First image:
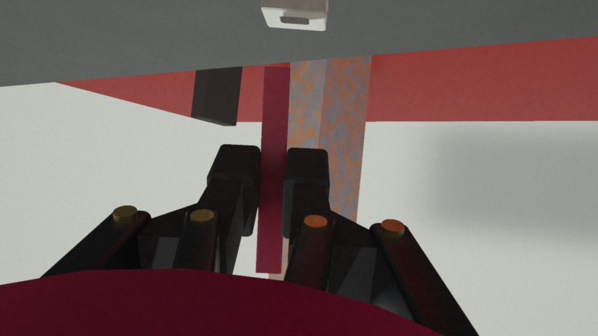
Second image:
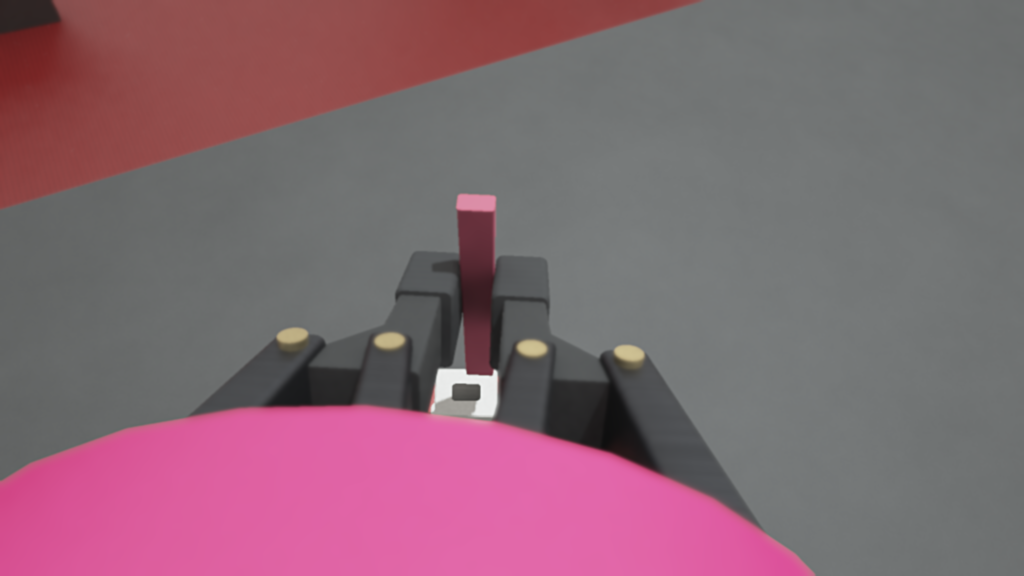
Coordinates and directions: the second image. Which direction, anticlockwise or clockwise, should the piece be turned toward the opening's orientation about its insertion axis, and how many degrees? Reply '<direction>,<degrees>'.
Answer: anticlockwise,4
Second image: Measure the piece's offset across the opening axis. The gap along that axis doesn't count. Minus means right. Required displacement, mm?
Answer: 3.3 mm
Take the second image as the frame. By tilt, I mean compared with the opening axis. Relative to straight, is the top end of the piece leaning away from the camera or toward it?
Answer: It leans 6 degrees away from the camera.
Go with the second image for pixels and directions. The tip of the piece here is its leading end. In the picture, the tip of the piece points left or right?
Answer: right
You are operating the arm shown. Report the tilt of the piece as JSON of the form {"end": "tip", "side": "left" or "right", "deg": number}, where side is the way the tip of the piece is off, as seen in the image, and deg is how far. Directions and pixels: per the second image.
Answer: {"end": "tip", "side": "right", "deg": 3}
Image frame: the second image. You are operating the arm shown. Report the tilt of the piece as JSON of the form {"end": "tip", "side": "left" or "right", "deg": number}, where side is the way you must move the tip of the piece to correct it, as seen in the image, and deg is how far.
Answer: {"end": "tip", "side": "left", "deg": 3}
